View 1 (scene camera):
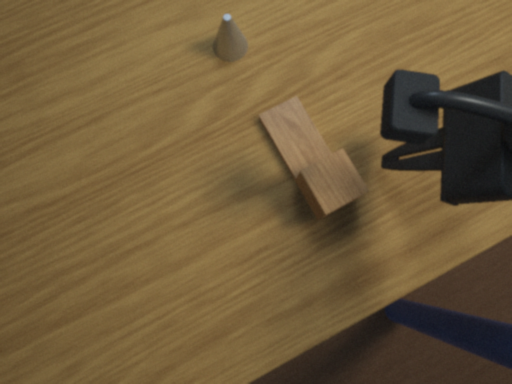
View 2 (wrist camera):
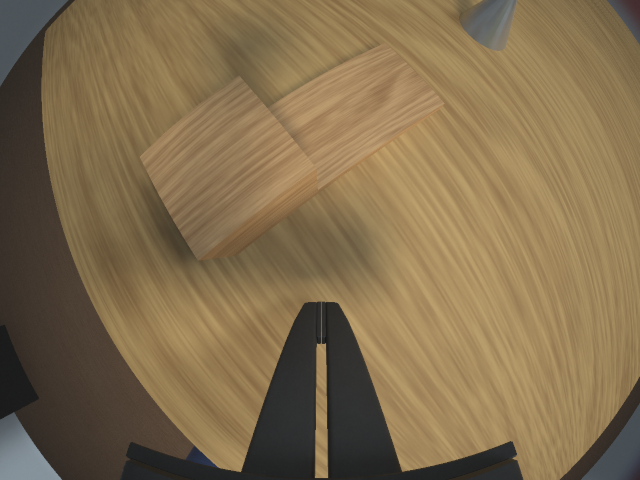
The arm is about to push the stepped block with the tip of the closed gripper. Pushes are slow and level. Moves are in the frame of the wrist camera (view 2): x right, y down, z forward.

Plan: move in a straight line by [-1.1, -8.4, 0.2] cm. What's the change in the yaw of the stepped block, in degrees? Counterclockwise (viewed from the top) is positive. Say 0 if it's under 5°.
20

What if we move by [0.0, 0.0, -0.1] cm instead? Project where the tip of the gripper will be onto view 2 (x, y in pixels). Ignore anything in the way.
[321, 305]
